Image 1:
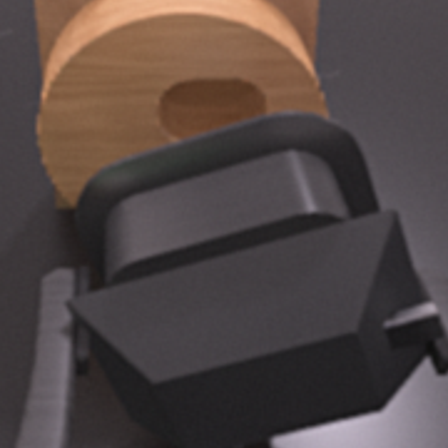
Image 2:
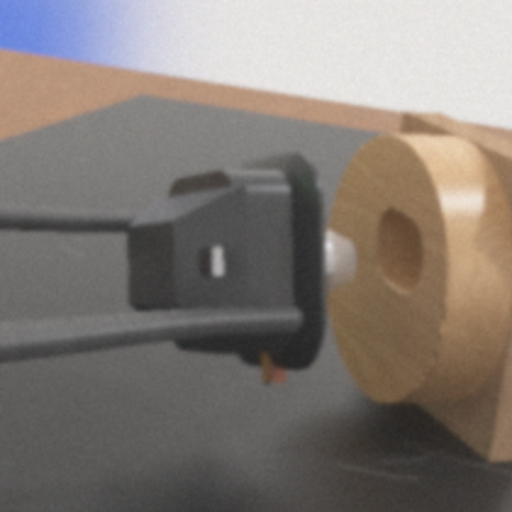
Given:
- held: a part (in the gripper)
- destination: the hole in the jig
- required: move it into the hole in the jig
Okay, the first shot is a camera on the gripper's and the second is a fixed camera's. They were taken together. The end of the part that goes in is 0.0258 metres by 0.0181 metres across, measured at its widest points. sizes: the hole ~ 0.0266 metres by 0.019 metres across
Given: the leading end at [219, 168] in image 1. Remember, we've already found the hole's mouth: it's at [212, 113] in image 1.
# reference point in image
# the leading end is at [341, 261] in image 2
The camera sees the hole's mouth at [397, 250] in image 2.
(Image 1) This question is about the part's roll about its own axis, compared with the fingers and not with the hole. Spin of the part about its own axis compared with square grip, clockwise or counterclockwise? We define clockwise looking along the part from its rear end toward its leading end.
counterclockwise
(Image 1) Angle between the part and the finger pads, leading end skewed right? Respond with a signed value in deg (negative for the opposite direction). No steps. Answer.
0
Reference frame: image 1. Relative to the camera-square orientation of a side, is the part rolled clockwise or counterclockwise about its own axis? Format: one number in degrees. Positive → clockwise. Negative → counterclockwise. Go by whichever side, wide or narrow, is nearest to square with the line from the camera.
-8
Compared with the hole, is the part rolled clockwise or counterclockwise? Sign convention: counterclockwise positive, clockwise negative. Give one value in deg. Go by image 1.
18
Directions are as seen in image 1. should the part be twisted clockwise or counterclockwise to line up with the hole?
clockwise
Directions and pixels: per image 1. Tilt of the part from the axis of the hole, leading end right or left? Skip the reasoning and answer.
left
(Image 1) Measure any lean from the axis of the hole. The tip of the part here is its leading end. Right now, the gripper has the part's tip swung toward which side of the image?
Left
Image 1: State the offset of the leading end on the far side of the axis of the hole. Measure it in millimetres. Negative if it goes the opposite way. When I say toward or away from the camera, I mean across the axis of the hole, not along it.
3.0
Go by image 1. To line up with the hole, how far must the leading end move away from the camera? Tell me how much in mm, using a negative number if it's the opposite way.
-3.0
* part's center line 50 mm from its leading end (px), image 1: [266, 385]
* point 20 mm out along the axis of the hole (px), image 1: [222, 171]
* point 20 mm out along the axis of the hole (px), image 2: [328, 250]
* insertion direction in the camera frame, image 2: [0.91, -0.02, 0.41]
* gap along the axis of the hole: 15.9 mm
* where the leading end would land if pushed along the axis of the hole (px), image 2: [396, 261]
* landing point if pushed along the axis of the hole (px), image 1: [212, 123]
